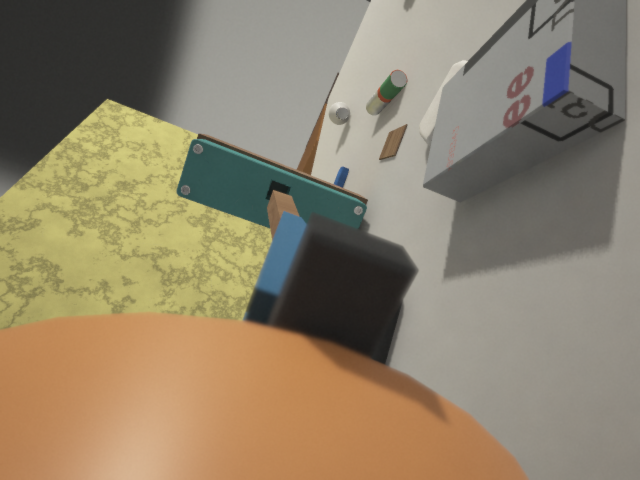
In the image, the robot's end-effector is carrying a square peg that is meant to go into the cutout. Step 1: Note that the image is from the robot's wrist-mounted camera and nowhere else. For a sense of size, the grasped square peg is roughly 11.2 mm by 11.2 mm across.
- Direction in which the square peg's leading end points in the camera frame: [-0.17, -0.41, 0.90]
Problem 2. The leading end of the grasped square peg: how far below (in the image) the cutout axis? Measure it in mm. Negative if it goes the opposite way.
2.0
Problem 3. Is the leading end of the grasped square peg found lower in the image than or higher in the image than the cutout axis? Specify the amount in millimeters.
Lower, 2.0 mm
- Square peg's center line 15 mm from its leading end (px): (281, 210)
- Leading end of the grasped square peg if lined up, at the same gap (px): (278, 198)
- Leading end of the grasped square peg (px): (279, 201)
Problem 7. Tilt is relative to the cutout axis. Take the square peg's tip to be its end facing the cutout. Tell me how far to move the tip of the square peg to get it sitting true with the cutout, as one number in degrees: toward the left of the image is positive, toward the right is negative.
-4°
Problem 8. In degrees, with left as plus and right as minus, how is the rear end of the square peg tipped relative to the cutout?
-4°
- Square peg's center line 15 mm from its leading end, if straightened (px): (279, 206)
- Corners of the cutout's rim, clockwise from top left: (272, 180), (291, 187), (284, 206), (265, 199)
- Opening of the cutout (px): (278, 193)
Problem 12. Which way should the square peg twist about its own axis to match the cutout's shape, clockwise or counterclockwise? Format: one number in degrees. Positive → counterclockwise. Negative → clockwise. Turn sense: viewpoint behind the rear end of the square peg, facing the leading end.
-1
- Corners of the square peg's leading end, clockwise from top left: (273, 189), (291, 196), (285, 213), (266, 207)
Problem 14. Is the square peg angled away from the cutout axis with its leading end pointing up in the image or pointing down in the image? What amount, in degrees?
Up, 9 deg
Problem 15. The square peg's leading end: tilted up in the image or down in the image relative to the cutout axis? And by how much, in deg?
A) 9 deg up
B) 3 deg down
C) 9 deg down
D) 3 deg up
A
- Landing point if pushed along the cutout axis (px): (279, 196)
